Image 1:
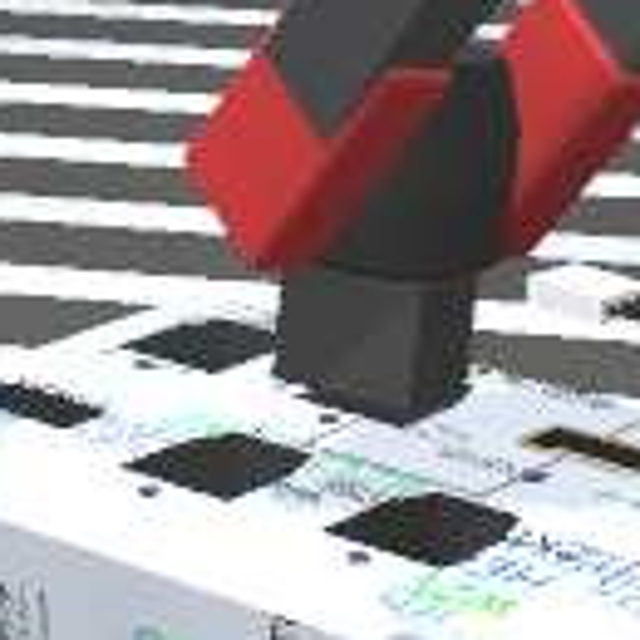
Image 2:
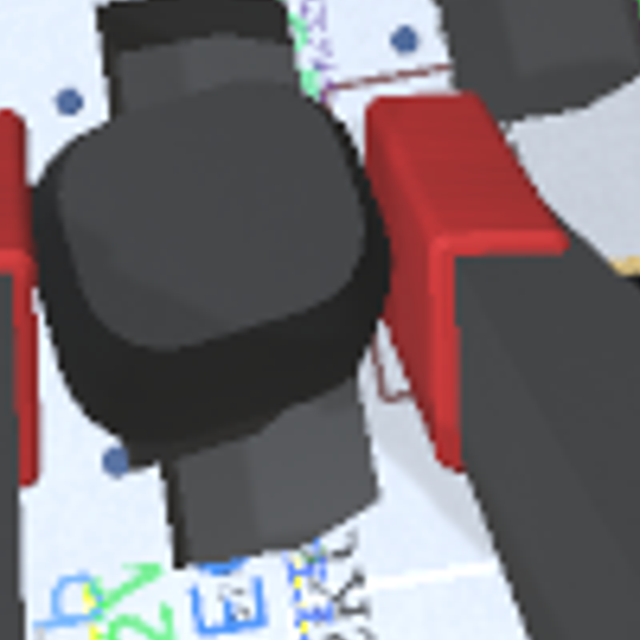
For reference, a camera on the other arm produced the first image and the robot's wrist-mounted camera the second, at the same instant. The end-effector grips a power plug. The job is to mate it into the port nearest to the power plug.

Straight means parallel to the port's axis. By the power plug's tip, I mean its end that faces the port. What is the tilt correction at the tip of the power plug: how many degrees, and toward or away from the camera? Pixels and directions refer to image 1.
5° away from the camera

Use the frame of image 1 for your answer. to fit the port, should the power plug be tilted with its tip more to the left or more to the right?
right

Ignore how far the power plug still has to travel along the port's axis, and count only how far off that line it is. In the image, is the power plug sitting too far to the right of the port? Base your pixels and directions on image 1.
No

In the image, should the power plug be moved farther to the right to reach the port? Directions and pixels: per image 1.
Yes

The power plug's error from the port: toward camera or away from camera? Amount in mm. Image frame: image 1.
Away from camera, 1.4 mm.

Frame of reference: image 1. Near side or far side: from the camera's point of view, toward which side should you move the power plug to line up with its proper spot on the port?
Near side

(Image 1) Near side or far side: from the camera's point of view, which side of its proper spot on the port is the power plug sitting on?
Far side
